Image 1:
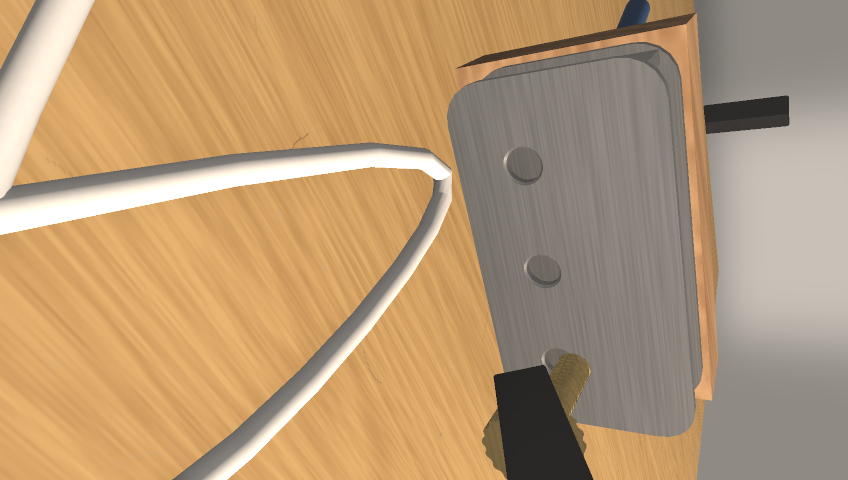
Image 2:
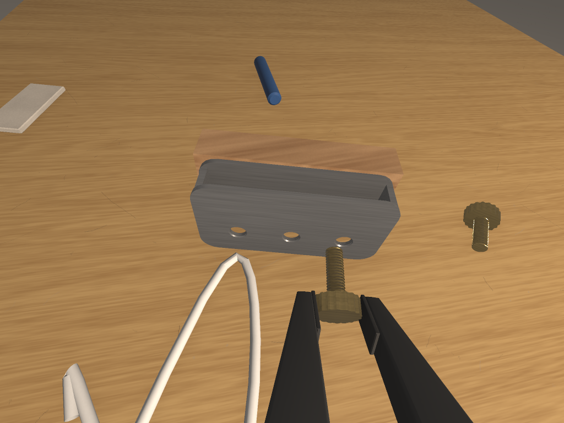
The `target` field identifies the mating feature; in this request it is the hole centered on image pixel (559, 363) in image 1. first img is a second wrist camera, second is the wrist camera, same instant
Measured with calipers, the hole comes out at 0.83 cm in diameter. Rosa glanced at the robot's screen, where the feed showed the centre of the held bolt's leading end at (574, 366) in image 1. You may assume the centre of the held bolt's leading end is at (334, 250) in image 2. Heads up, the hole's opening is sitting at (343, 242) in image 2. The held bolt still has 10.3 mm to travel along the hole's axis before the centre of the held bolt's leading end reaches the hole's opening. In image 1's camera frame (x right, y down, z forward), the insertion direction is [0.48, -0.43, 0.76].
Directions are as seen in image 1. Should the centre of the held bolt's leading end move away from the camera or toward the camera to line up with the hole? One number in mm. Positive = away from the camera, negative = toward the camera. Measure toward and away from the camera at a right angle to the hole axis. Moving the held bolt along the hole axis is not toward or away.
10
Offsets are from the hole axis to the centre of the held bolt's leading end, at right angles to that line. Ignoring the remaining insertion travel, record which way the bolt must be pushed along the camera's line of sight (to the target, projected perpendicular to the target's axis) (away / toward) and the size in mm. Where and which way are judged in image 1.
Away, 10 mm
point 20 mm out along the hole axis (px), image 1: (533, 414)
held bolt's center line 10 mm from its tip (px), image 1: (560, 393)
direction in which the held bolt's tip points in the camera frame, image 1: [0.51, -0.42, 0.75]
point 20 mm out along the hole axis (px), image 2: (347, 278)
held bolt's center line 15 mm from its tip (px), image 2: (335, 281)
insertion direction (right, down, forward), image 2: [0.05, -0.78, 0.63]
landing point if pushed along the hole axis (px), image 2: (332, 231)
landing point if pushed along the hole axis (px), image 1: (586, 341)
